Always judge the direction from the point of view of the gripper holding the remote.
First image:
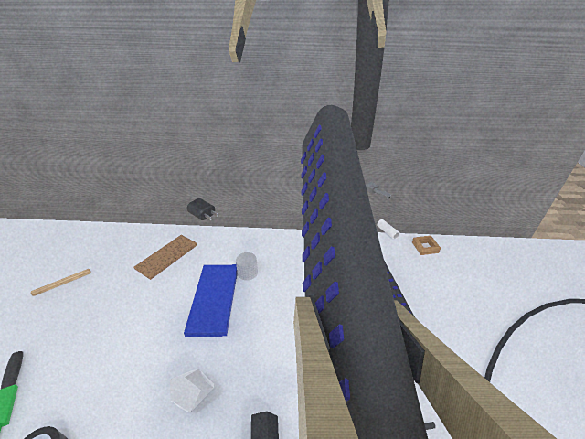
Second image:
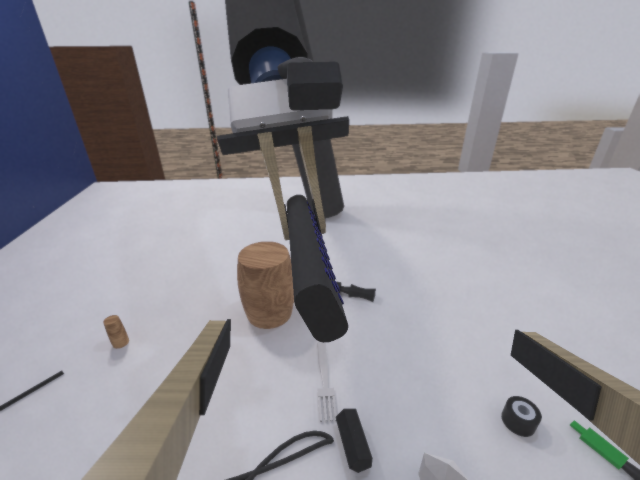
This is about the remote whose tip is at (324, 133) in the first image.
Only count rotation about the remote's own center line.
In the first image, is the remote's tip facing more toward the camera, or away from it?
Away
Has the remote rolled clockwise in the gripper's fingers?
Yes
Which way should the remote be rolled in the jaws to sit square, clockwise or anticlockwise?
Anticlockwise
